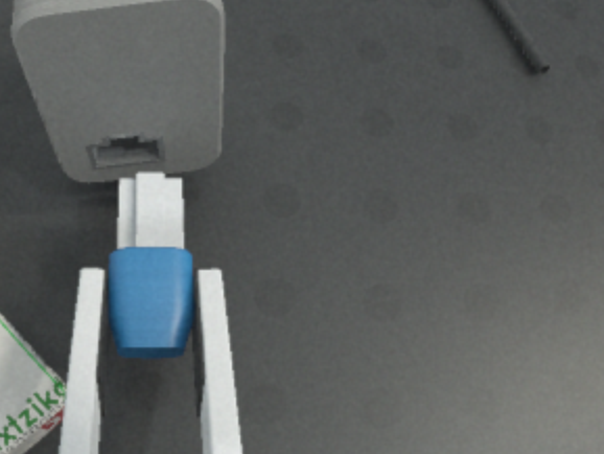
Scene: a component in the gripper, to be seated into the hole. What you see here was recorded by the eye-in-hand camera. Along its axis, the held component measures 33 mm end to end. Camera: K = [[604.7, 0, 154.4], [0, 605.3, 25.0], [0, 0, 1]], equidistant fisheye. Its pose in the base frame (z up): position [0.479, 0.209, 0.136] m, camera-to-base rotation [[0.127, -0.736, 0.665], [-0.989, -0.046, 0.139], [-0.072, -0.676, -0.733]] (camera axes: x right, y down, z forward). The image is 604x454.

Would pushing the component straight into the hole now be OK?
Not yet. Swing the component's tail end 6° right, pivoting on its leading end. Roll it 5° counterclockwise, as seen from its tail end. Shift the component 3.9 mm left and 4.6 mm to the near side. Then push it straight in.

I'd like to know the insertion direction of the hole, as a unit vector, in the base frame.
[0.97, 0.23, 0.00]

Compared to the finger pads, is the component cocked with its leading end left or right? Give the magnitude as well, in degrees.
0°

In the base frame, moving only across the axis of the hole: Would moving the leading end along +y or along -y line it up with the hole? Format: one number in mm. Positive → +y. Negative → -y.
3.6

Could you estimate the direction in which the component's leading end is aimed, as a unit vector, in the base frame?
[0.99, 0.13, -0.02]

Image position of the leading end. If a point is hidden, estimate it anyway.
(150,186)

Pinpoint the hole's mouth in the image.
(126,153)

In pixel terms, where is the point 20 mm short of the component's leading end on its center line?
(150,284)

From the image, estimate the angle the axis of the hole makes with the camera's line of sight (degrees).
59°

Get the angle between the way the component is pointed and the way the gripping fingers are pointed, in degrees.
22°

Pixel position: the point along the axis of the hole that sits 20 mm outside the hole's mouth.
(135,250)

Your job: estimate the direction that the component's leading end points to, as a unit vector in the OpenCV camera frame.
[0.00, -0.72, 0.69]

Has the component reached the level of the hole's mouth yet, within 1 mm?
no

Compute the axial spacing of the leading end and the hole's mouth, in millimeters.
5.2 mm

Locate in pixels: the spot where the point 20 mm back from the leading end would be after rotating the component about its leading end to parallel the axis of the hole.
(162,284)

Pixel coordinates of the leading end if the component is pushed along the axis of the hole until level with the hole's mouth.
(148,163)
